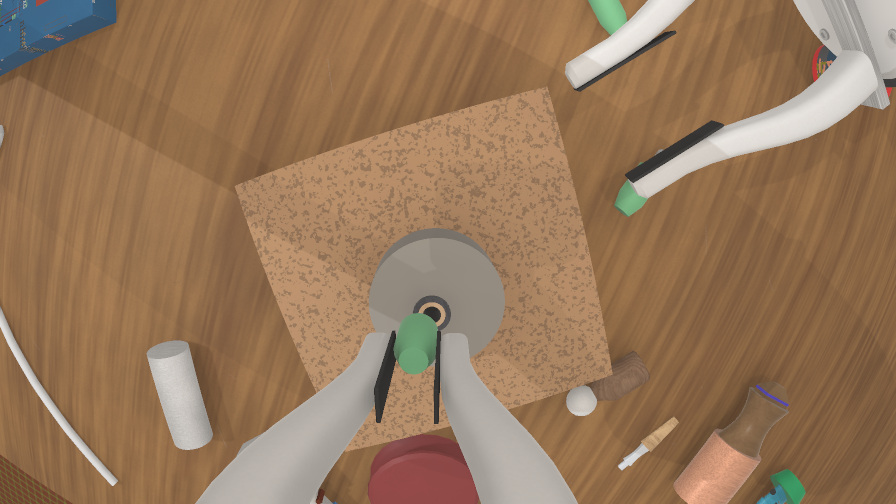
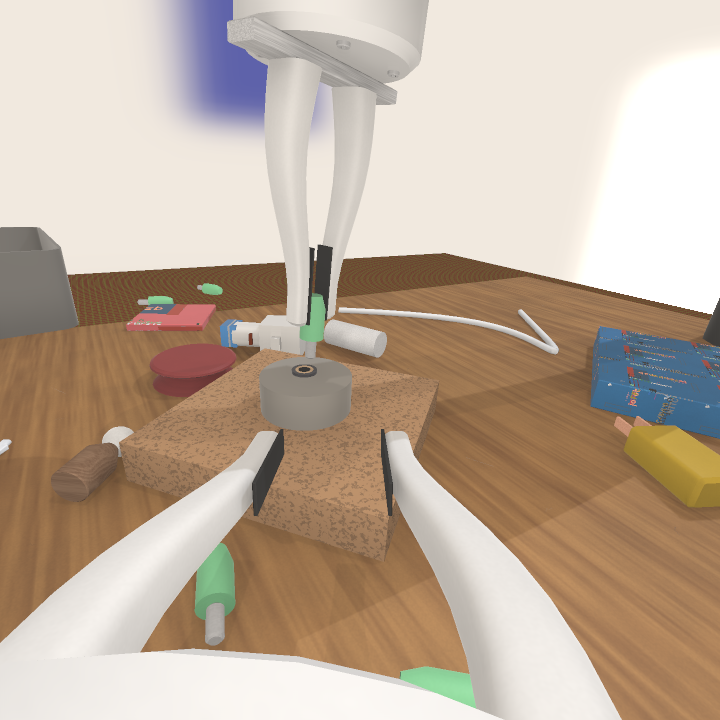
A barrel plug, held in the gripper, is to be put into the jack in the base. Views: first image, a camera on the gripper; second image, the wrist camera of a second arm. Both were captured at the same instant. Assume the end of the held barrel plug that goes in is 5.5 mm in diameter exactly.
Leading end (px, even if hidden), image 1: (420, 319)
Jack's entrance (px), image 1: (431, 315)
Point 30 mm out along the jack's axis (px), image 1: (434, 352)
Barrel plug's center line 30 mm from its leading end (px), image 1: (414, 356)
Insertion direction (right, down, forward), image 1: [-0.05, -0.23, 0.97]
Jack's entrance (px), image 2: (304, 369)
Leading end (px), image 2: (310, 357)
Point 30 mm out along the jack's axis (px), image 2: (304, 314)
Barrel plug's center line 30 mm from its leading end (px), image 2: (313, 301)
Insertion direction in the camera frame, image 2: [-0.05, 0.92, 0.40]
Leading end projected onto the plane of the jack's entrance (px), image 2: (310, 367)
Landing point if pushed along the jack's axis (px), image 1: (420, 314)

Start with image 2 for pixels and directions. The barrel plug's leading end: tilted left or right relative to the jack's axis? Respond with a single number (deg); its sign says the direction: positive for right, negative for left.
-4

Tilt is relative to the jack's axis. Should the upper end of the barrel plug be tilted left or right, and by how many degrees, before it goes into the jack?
Left, 4 degrees

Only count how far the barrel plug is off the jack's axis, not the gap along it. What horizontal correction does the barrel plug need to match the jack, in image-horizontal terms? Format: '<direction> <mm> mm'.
left 2.9 mm

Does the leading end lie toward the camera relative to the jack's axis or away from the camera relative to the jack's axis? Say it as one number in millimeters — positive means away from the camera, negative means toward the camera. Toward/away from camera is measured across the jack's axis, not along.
2.6

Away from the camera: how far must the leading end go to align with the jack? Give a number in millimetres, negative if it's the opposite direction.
-2.6

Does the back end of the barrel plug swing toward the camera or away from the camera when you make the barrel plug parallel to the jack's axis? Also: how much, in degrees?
Toward, 1 degree
